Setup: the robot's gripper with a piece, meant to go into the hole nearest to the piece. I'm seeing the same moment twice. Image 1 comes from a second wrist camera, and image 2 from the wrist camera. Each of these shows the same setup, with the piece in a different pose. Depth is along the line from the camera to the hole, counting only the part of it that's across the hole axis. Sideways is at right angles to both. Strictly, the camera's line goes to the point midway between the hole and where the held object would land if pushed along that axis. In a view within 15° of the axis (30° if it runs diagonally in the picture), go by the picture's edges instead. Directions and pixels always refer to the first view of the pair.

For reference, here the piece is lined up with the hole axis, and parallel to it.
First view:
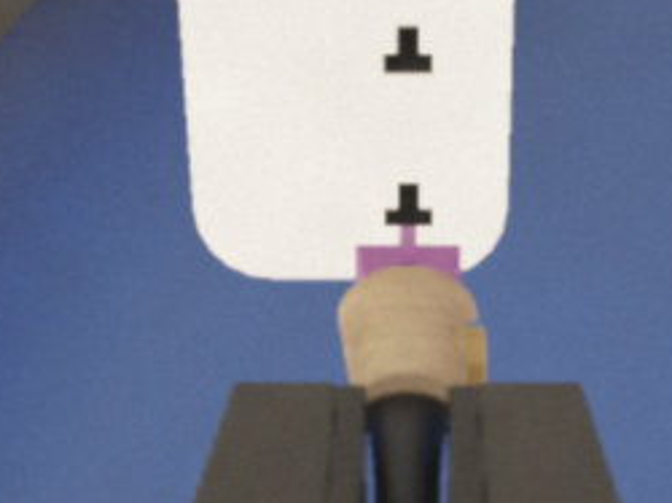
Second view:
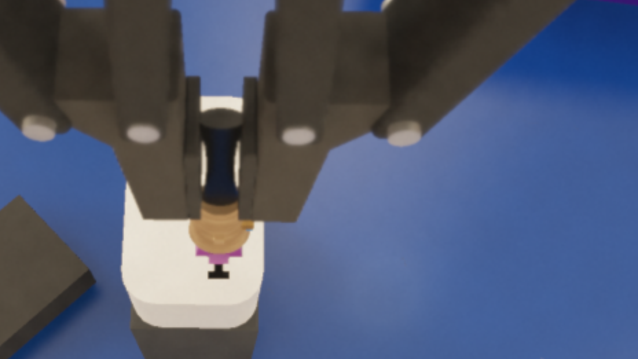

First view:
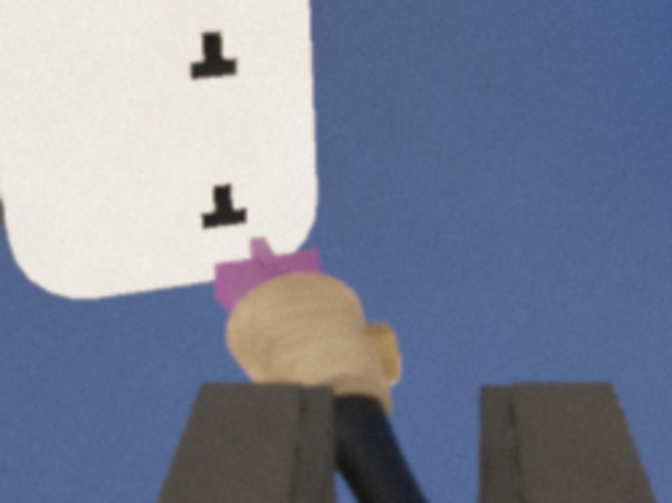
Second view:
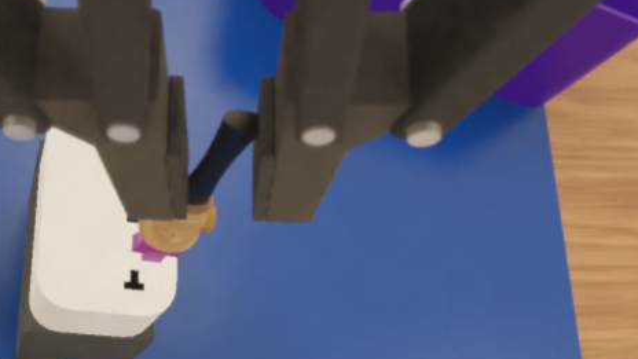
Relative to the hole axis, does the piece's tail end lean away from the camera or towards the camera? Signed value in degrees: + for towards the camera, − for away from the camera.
0.0
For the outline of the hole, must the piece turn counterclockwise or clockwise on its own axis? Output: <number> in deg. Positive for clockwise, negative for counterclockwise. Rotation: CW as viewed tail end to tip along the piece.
-0.4
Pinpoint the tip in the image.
(257, 256)
